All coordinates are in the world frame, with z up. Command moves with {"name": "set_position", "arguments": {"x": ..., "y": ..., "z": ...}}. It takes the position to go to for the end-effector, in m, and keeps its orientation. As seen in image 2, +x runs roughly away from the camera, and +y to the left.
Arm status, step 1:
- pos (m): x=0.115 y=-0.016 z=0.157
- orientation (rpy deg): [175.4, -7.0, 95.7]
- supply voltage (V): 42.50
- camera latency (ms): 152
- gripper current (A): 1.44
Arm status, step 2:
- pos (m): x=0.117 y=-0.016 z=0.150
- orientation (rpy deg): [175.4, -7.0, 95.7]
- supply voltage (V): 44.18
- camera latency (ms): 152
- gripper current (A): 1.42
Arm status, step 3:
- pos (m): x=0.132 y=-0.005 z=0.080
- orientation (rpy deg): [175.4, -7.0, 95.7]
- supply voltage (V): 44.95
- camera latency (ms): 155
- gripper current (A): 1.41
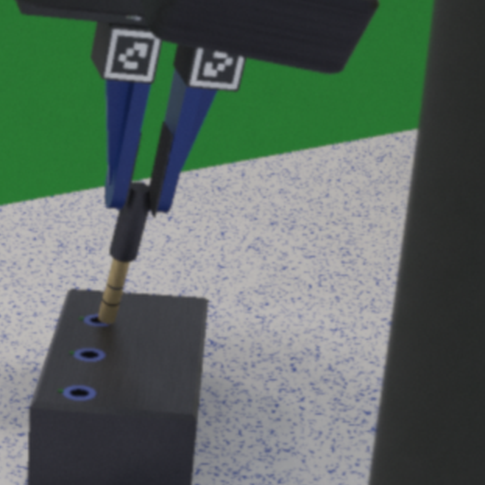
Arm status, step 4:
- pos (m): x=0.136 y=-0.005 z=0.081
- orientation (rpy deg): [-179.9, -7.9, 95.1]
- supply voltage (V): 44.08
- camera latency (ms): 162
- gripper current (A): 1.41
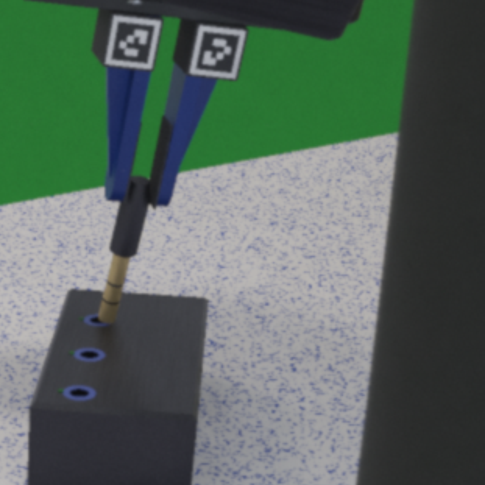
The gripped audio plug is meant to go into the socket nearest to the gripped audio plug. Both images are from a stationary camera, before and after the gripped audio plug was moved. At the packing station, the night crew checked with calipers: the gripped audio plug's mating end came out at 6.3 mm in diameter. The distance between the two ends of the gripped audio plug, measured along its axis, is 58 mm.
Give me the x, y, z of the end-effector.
x=0.136 y=-0.005 z=0.081
